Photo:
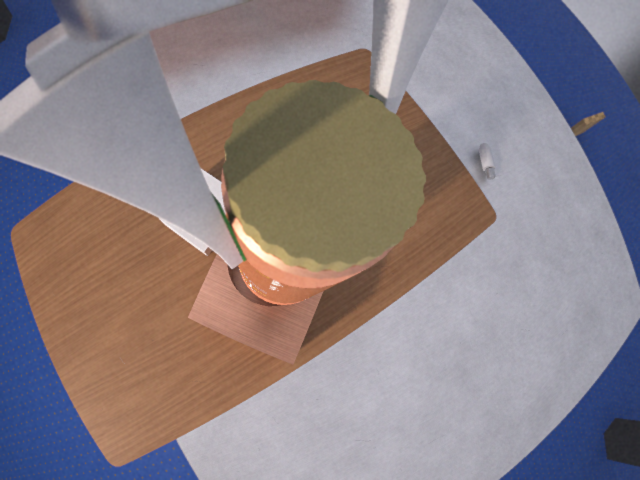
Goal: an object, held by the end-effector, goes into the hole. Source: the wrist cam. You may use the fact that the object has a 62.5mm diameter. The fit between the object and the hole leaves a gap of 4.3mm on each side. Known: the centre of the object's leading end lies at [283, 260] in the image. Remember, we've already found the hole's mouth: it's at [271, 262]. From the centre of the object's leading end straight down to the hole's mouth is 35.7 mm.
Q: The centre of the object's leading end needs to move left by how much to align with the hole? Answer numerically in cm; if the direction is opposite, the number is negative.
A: 0.81

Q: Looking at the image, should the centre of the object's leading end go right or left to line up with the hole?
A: Left

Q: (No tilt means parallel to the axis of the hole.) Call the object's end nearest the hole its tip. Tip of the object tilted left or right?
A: Left

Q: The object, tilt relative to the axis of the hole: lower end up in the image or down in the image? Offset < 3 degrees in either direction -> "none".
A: none

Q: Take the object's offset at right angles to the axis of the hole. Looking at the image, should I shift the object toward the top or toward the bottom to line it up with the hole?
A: Shift it toward the top of the image.

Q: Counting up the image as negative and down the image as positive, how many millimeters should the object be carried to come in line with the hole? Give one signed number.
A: -5.0 mm
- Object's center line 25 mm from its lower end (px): [287, 252]
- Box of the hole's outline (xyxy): [227, 219, 315, 306]
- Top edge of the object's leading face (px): [284, 220]
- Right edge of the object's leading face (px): [324, 261]
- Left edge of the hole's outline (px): [227, 260]
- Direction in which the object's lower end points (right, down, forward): [-0.19, 0.25, 0.95]
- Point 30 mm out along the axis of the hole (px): [272, 254]
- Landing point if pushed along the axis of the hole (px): [281, 268]
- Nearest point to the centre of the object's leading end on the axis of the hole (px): [272, 252]
